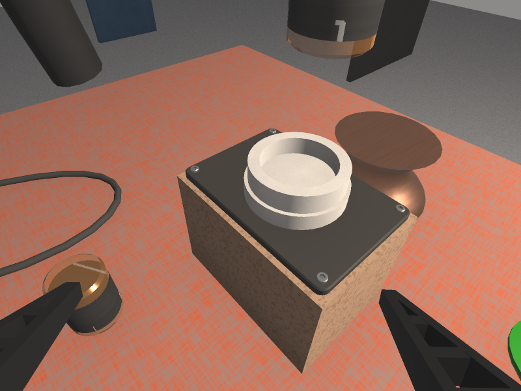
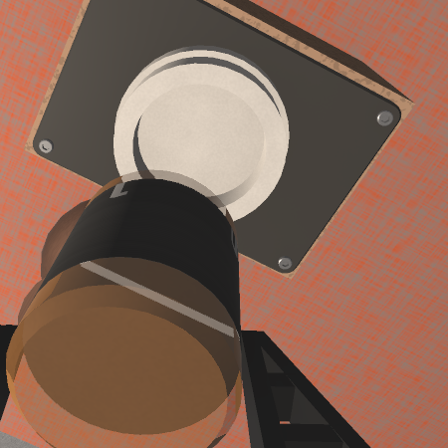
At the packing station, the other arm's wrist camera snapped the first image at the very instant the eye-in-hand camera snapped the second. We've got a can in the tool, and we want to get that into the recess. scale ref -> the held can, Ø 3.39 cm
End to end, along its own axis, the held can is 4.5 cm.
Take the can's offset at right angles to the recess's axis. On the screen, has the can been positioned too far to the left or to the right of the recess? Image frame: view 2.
It has been positioned too far to the left.
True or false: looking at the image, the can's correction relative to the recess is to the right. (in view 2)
True
